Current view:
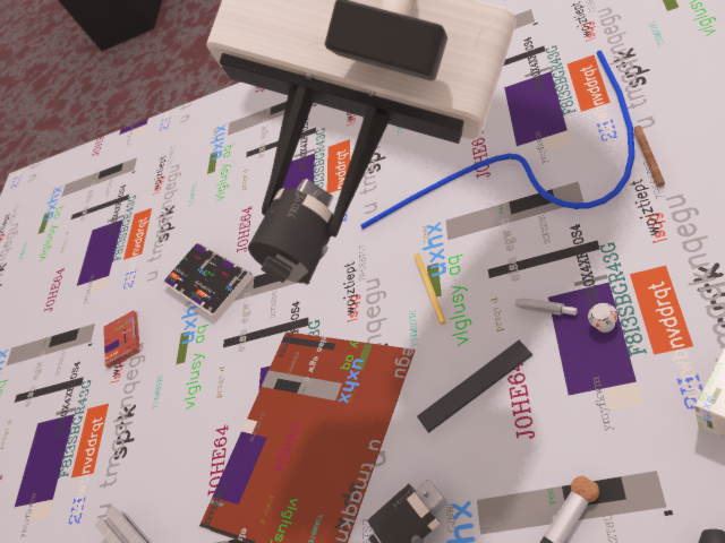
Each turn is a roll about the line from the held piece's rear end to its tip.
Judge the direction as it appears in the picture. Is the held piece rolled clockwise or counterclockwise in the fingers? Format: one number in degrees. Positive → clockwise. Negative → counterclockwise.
25
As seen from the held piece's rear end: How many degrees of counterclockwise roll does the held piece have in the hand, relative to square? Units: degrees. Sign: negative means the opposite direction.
25
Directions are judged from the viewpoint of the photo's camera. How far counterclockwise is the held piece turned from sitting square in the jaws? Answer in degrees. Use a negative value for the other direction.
-25
